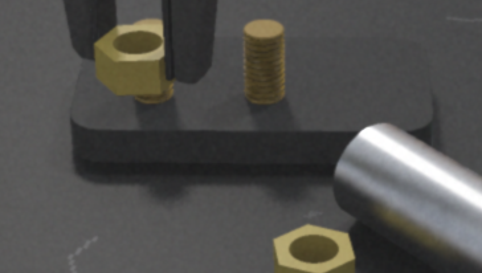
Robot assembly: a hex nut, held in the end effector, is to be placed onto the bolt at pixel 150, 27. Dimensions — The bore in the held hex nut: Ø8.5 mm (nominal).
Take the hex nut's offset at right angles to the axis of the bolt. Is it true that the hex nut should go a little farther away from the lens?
Yes
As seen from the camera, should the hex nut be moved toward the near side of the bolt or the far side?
far
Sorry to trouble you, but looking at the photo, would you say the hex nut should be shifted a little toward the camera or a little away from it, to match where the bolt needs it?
away
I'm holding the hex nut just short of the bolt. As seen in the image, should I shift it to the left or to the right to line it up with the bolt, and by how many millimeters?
To the right, 2 mm
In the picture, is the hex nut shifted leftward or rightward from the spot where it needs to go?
It's shifted leftward.
